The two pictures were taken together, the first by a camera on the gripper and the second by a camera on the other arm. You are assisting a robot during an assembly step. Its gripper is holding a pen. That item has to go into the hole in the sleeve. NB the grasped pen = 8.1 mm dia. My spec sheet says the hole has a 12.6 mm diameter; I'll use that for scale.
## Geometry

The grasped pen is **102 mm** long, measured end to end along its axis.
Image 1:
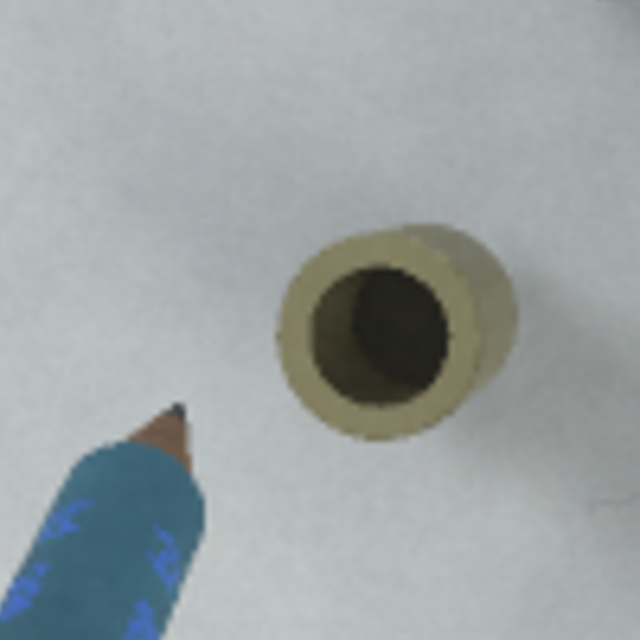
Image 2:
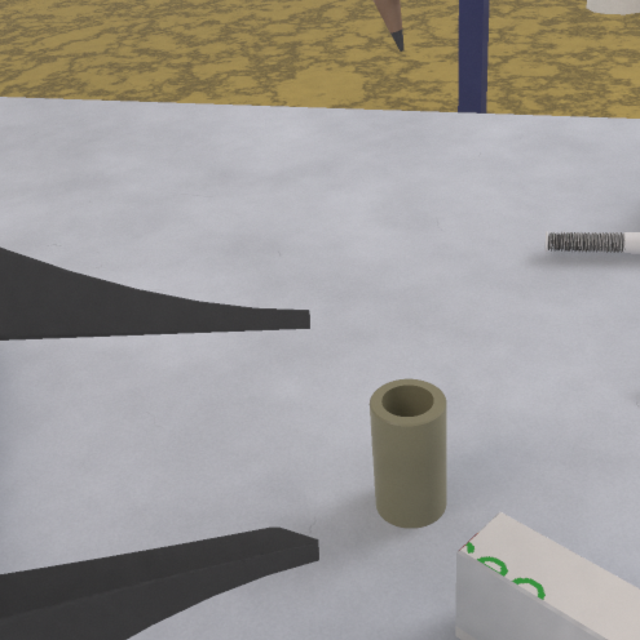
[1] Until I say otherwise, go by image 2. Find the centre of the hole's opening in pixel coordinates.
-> (407, 400)
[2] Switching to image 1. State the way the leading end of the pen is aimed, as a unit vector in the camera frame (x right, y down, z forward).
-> [0.18, -0.43, 0.89]
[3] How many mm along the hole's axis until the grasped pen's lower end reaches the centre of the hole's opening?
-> 82.8 mm
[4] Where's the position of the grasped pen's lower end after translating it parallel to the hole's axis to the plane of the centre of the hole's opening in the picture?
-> (374, 326)
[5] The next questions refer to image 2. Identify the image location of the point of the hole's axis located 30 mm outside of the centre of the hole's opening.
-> (404, 293)
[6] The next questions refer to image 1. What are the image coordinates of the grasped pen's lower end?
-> (178, 409)
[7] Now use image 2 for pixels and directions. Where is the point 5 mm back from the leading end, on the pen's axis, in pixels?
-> (394, 24)
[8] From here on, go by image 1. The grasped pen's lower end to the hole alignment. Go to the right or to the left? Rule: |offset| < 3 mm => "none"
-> none
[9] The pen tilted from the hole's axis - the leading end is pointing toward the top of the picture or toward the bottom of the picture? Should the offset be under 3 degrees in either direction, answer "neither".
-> Up
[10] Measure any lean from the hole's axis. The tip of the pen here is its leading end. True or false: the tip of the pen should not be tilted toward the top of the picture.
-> True
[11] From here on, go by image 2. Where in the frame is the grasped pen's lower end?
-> (402, 50)
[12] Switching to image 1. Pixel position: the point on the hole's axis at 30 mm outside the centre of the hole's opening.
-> (325, 361)
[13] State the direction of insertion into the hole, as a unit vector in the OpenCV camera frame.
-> [0.22, -0.16, 0.96]
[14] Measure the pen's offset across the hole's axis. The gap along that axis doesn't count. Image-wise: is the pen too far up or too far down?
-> Too far up
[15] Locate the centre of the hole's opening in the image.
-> (379, 337)
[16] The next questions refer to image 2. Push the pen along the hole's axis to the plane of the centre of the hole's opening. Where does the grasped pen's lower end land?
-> (412, 400)
